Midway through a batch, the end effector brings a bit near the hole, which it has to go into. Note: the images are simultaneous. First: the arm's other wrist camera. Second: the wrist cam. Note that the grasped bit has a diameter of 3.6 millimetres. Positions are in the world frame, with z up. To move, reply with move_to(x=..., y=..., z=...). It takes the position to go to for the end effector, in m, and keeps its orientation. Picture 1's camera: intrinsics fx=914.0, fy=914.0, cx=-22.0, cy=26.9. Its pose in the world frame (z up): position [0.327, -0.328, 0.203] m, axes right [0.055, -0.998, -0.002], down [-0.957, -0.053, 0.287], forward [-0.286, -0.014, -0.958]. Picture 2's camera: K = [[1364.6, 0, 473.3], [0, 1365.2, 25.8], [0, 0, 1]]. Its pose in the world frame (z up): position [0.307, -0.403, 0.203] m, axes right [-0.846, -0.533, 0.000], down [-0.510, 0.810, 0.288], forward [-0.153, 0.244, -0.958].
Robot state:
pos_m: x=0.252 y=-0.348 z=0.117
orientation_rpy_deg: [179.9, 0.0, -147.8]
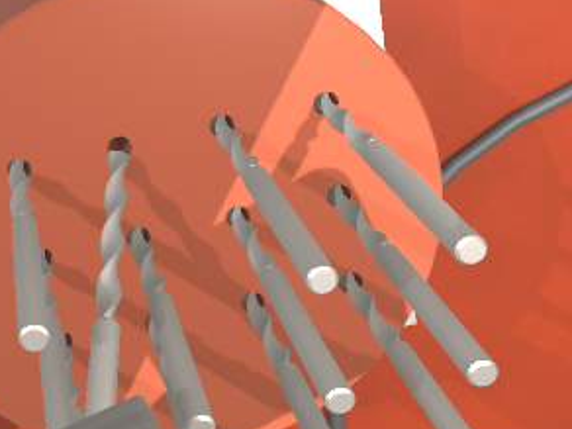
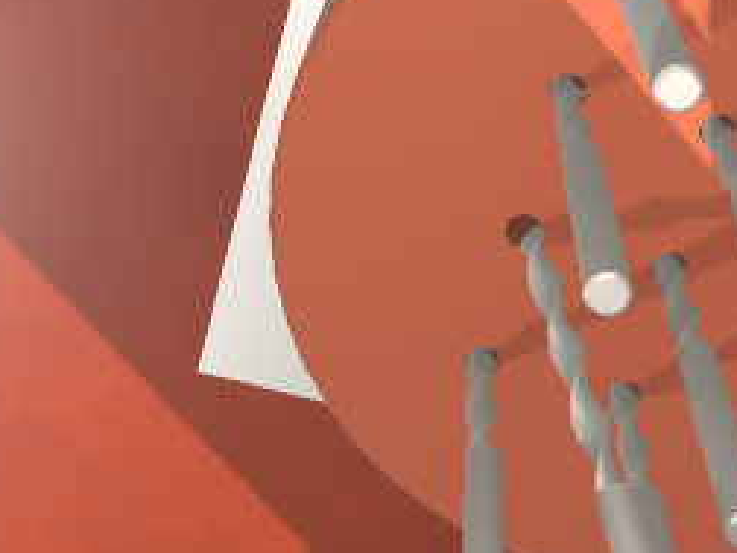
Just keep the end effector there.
move_to(x=0.252, y=-0.348, z=0.117)

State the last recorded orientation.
[179.9, 0.0, -147.8]
